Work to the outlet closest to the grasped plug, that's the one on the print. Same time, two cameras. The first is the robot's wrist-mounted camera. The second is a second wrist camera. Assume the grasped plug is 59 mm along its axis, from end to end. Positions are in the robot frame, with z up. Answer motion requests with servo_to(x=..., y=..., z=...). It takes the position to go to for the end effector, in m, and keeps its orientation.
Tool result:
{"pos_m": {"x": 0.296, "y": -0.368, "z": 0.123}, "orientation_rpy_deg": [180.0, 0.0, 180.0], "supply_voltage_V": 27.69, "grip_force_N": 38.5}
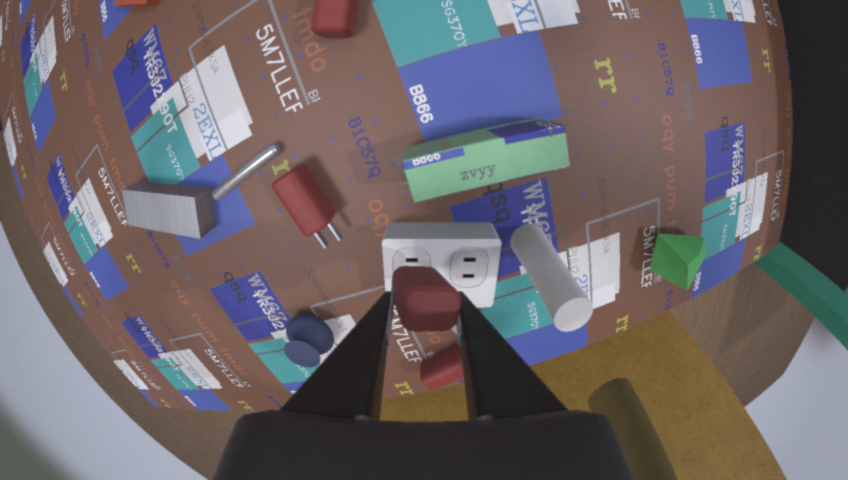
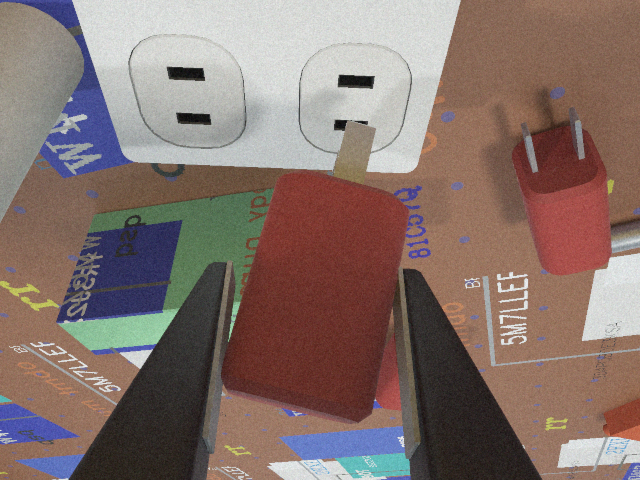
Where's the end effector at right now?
{"x": 0.296, "y": -0.368, "z": 0.123}
